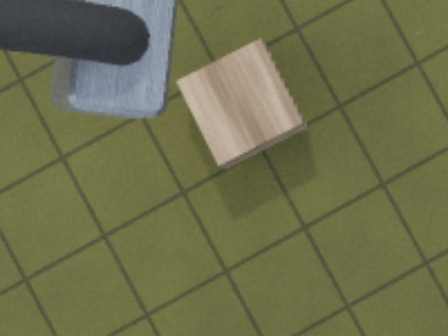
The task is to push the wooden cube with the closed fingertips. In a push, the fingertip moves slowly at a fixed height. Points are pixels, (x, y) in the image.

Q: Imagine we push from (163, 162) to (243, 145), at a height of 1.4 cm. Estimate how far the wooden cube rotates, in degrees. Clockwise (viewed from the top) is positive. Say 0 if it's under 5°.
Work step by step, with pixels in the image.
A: In the image, it goes mostly right.
The center of mass is at (243, 104).
The push's line passes below the center of mass.
Pushing right, below the center of mass, turns it counterclockwise.
Answer: -24
